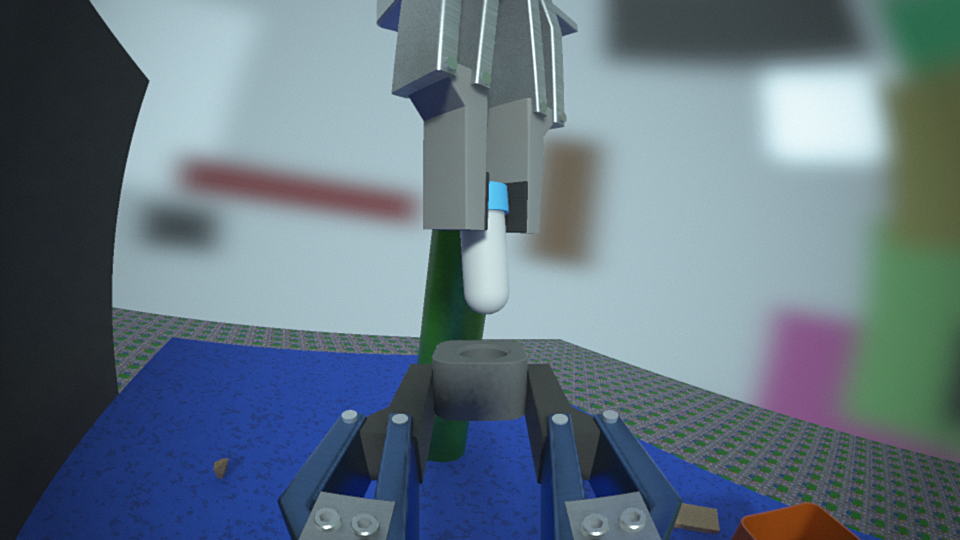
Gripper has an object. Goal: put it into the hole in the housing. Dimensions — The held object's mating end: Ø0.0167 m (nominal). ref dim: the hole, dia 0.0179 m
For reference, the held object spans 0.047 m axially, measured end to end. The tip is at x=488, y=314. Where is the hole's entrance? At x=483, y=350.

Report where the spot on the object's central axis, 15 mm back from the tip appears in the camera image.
x=485, y=273
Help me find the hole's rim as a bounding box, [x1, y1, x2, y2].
[459, 344, 507, 357]
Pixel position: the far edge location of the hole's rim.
x=483, y=344
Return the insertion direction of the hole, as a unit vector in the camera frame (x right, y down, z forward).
[0.00, 1.00, 0.05]
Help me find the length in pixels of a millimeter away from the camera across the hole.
0.7
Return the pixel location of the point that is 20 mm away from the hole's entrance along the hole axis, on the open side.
x=483, y=298
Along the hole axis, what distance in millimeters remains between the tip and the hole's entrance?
14 mm
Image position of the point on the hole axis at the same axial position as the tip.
x=483, y=313
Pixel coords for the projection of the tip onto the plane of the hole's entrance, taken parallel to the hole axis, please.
x=488, y=351
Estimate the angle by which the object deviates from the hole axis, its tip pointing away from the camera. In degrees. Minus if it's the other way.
-4
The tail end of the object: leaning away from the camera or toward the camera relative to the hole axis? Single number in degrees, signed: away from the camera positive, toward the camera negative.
4
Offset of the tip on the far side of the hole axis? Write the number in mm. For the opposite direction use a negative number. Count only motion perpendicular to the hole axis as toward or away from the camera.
-1
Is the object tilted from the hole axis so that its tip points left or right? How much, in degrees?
4° right
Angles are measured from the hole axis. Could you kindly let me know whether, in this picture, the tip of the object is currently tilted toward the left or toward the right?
The tip is tilted toward the right.
